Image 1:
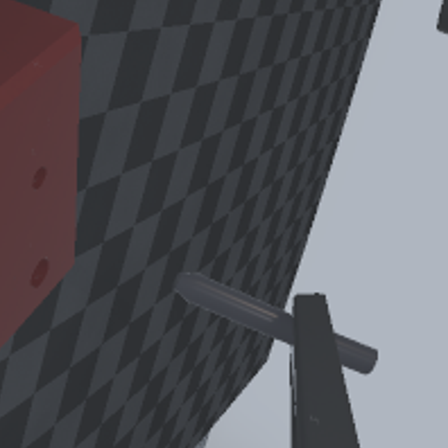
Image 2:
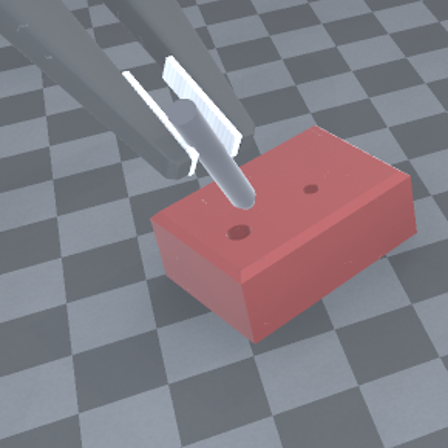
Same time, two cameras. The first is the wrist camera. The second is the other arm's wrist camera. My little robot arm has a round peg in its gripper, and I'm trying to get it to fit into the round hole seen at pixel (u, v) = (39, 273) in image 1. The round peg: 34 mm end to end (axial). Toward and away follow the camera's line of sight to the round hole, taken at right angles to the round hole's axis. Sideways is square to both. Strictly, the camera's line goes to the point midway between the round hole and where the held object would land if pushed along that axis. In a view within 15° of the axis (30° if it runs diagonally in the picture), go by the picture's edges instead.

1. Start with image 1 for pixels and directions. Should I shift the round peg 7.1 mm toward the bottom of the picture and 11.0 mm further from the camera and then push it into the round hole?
Not yet. That move goes the wrong way. Swing the round peg's tail end 29 deg nearer to the camera, pivoting on its tip. Move the round peg 7.1 mm toward the bottom of the picture and 11.0 mm nearer to the camera. Then push it straight in.
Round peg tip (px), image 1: (177, 280)
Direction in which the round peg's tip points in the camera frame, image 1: [-0.87, -0.46, -0.14]
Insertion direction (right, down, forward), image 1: [-0.90, -0.28, 0.32]
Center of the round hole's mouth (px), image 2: (238, 232)
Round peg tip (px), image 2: (247, 202)
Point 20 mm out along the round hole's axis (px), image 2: (219, 148)
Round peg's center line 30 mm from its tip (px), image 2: (191, 124)
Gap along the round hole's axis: 15.8 mm
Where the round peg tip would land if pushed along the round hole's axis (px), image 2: (261, 269)
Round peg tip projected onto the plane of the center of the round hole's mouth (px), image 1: (84, 241)
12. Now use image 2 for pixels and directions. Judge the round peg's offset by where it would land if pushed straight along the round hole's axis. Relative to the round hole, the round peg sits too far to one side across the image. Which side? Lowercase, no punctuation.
right
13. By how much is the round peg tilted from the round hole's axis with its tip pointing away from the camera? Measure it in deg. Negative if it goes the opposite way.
27
